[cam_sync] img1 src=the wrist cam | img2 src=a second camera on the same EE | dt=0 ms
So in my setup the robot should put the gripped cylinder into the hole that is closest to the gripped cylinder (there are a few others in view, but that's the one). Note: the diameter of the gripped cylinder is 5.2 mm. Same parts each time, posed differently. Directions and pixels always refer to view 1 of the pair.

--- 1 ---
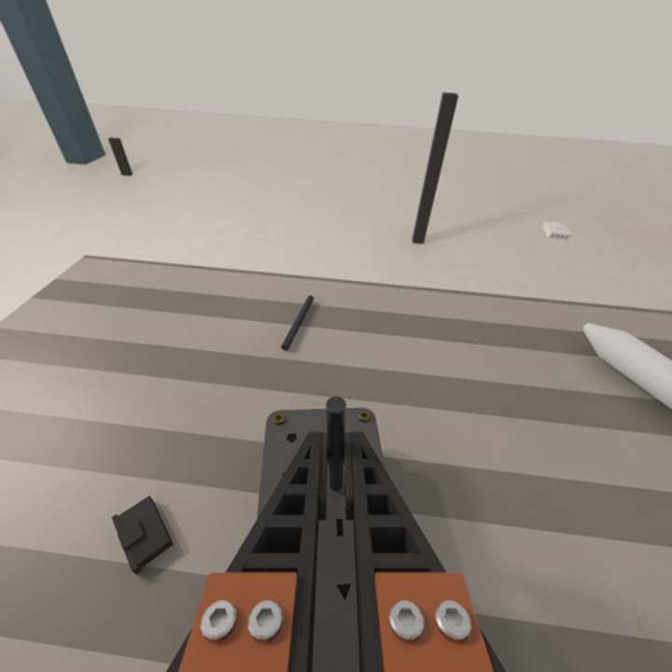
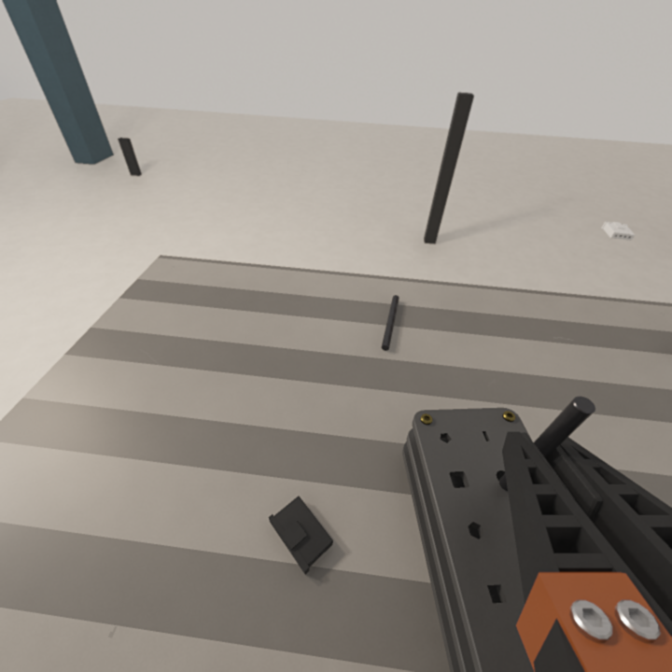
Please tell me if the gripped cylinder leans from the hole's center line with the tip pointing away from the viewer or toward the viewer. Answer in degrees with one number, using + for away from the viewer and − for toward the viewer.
4

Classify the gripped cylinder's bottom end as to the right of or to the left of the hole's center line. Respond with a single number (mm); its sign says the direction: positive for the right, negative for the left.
0

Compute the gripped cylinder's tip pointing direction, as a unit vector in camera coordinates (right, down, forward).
[0.00, 0.69, 0.73]

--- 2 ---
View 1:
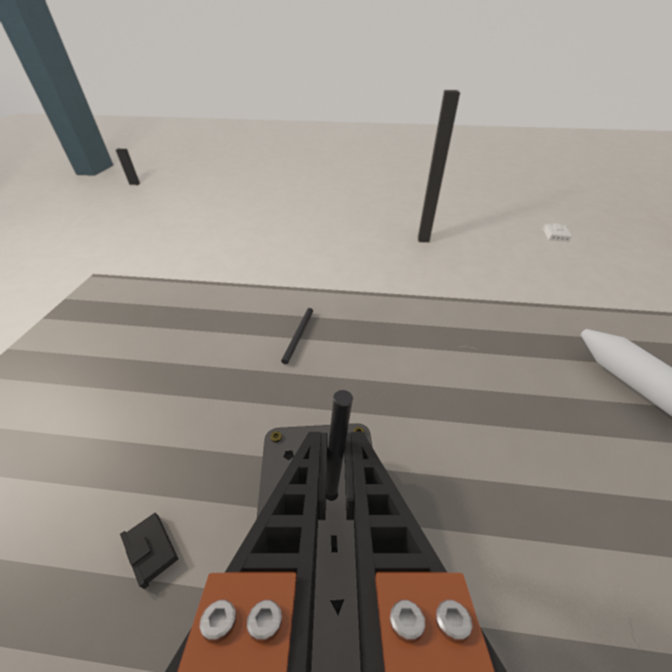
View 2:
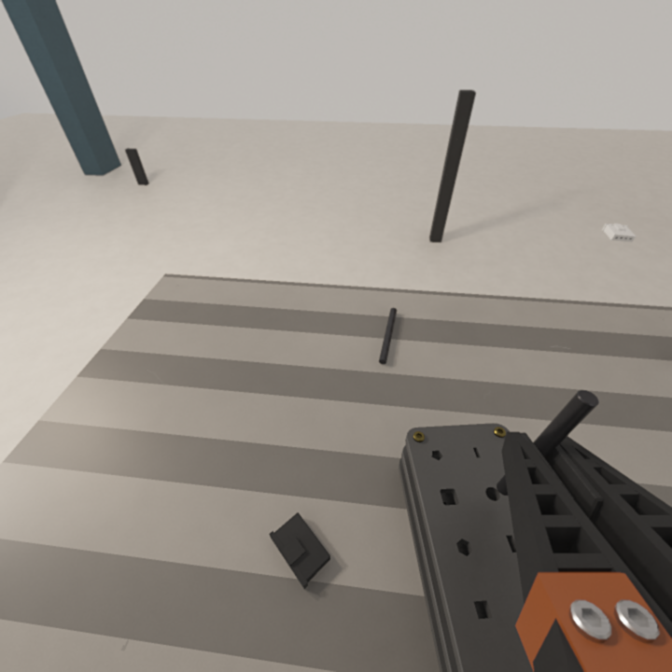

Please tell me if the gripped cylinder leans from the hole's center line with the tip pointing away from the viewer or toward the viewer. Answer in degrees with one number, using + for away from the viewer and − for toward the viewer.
0

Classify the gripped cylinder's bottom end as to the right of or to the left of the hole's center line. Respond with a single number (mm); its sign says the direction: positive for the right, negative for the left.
0

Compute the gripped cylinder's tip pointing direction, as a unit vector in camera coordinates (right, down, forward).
[-0.07, 0.73, 0.68]

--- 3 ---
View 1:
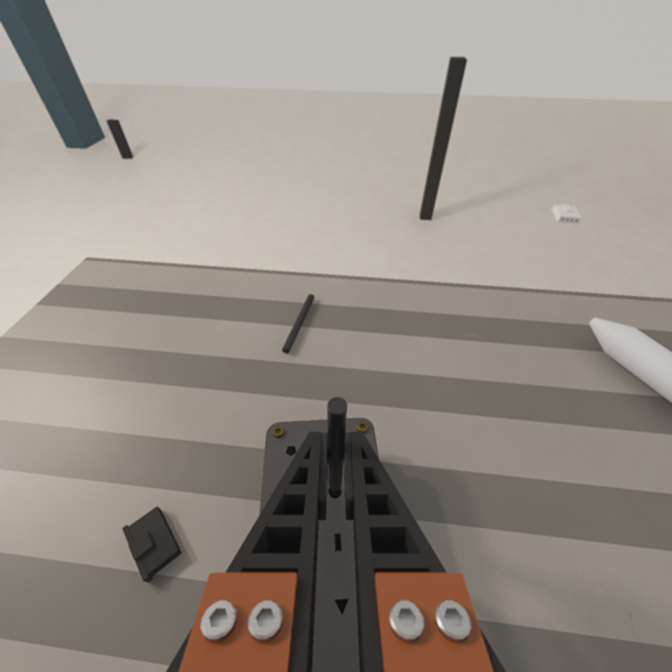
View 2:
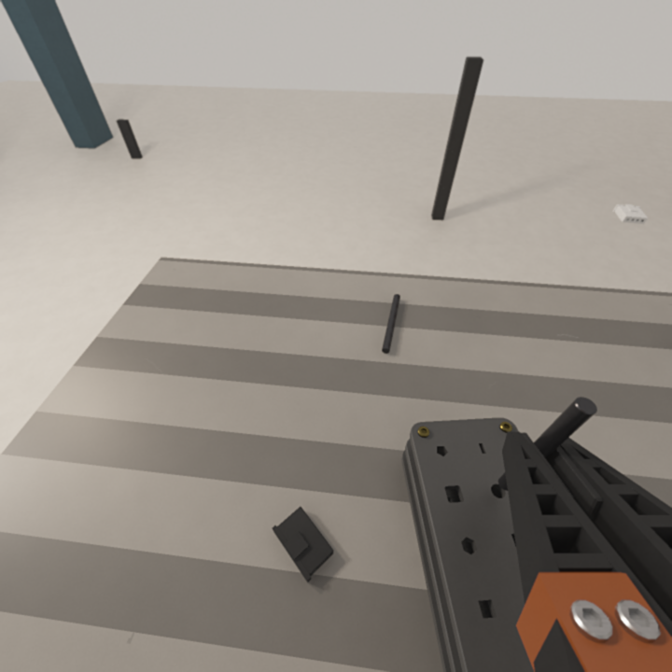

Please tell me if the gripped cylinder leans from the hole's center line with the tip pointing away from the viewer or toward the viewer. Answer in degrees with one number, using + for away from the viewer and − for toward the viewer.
0

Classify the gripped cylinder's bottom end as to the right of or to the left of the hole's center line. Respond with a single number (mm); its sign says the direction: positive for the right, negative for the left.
0

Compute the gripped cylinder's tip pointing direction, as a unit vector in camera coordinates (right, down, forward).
[-0.01, 0.68, 0.73]

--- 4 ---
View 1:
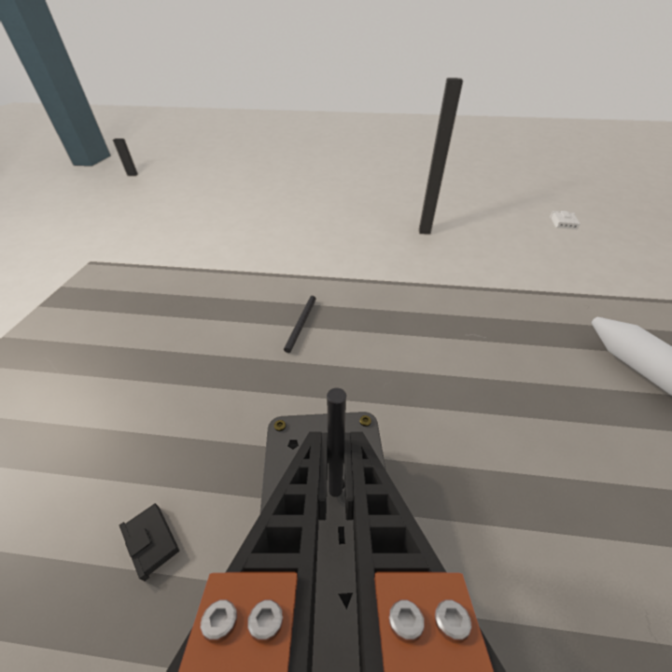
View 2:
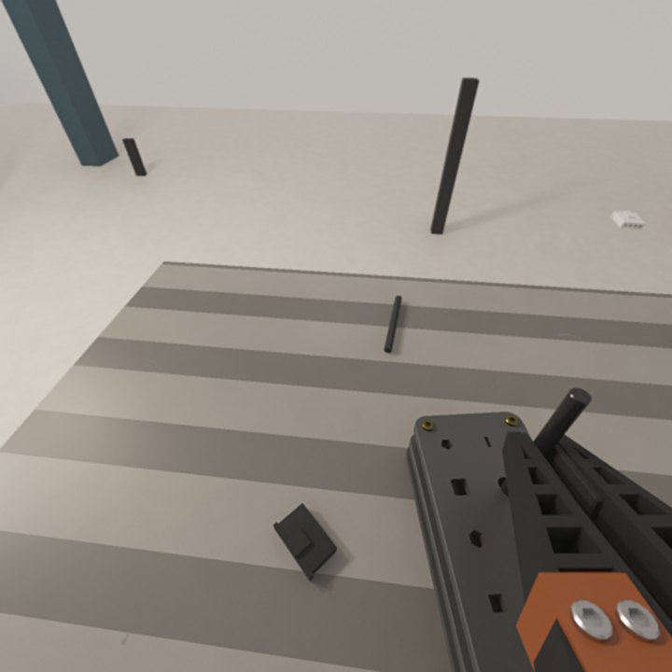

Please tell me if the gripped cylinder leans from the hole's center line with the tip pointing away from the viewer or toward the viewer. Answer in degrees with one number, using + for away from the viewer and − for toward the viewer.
-3

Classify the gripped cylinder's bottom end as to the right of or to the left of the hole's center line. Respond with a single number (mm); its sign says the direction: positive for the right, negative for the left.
-1

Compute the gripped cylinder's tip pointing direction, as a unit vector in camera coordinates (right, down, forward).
[-0.01, 0.75, 0.66]

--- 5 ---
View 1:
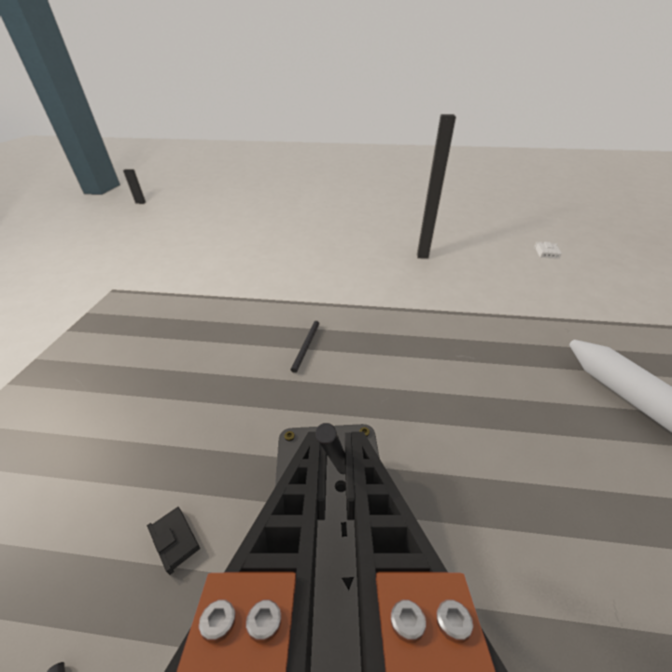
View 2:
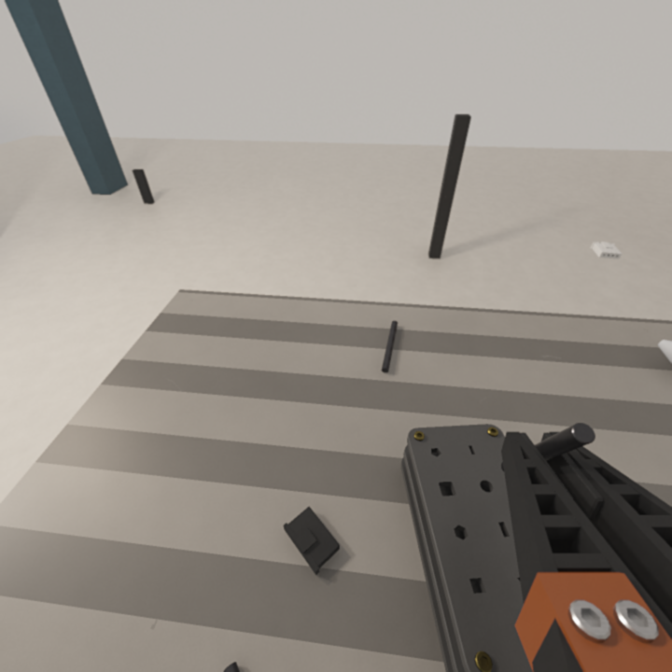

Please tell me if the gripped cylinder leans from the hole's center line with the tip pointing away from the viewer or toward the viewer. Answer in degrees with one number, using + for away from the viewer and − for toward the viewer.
20

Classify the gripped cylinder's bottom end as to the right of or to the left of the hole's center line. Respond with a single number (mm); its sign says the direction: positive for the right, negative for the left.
1

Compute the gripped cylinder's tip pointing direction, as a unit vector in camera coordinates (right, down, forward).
[0.10, 0.49, 0.87]
